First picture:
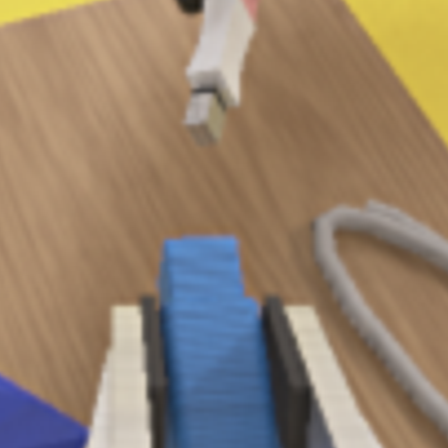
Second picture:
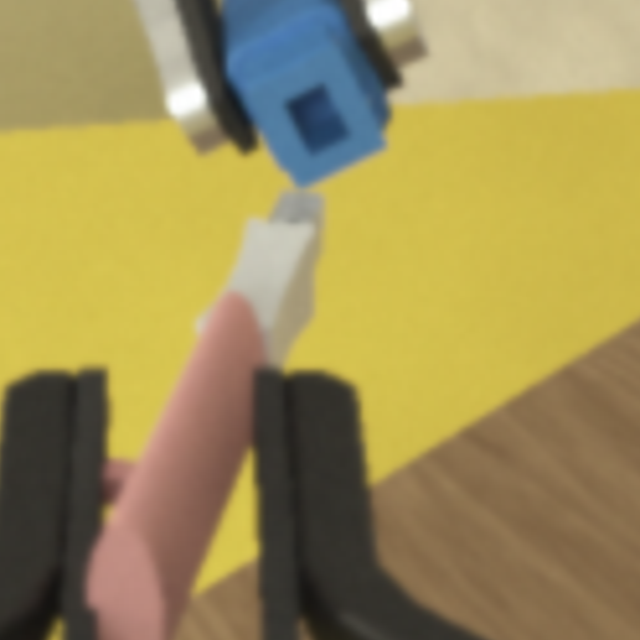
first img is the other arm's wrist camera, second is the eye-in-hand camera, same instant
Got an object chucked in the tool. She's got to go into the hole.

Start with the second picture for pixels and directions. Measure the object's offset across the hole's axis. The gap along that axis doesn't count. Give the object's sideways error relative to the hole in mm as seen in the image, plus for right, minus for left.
-2.8 mm
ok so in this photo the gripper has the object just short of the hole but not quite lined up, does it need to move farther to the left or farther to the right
farther to the right
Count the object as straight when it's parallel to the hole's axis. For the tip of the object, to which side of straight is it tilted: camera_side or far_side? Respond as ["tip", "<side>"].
["tip", "camera_side"]
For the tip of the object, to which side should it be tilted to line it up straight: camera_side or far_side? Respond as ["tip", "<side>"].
["tip", "far_side"]
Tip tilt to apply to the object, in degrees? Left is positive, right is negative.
+16°
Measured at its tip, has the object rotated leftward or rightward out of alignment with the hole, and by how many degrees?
Rightward, 16°
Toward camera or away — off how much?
1.4 mm away from the camera.
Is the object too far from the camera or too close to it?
Too far from the camera, by 1.4 mm.
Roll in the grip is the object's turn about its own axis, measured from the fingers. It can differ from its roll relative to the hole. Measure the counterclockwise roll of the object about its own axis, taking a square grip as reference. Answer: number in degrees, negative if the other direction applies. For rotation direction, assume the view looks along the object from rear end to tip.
1
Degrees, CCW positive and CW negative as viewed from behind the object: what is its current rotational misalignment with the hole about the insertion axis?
-28°
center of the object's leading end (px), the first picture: [201, 134]
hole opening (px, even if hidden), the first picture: [196, 261]
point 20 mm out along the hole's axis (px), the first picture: [180, 138]
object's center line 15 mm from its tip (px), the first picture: [220, 56]
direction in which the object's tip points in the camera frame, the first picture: [-0.22, 0.76, -0.61]
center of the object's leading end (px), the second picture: [303, 218]
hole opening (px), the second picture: [317, 119]
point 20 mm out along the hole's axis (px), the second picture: [334, 189]
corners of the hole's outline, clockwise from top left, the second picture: [282, 103], [323, 82], [351, 135], [310, 156]
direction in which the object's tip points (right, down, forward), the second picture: [0.25, -0.46, 0.85]
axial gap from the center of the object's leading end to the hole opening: 21.1 mm
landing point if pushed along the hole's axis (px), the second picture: [289, 141]
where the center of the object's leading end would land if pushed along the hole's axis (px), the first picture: [219, 263]
